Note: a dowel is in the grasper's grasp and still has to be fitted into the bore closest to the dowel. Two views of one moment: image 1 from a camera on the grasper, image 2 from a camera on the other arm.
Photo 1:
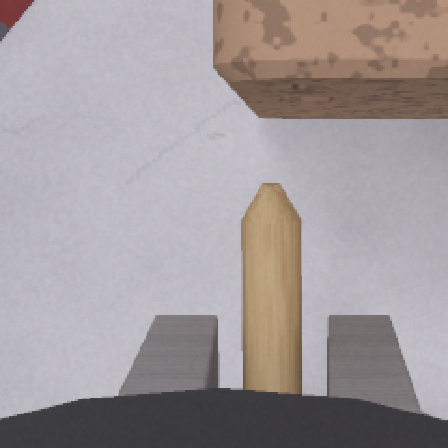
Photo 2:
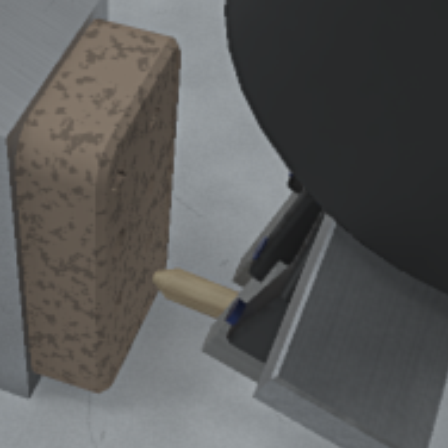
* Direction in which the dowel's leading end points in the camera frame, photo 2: [-0.92, -0.38, 0.11]
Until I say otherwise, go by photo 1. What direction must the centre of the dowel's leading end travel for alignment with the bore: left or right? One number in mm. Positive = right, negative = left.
4.2
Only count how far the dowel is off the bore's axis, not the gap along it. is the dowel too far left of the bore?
yes
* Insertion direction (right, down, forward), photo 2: [-0.93, -0.30, 0.22]
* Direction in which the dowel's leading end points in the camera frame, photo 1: [0.00, -1.00, -0.09]
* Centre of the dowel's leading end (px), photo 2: [154, 275]
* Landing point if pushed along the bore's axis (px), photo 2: [111, 263]
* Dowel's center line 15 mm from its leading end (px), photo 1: [272, 317]
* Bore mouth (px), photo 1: [309, 98]
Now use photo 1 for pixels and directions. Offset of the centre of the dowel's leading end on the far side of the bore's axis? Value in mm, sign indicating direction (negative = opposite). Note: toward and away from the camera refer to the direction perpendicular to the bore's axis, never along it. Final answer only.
1.4
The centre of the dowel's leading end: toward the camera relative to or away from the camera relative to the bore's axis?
Away
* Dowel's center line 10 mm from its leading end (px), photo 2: [199, 294]
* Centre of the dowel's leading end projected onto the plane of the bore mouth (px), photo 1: [271, 99]
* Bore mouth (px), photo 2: [118, 244]
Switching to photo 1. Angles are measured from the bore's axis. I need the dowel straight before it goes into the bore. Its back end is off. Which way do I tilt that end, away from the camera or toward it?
Toward the camera.
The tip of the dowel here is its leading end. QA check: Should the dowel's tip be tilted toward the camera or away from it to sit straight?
The tip should be tilted 8.1° away from the camera.
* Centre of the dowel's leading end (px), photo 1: [271, 184]
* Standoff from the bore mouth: 9.3 mm
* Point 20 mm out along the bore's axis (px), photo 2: [211, 271]
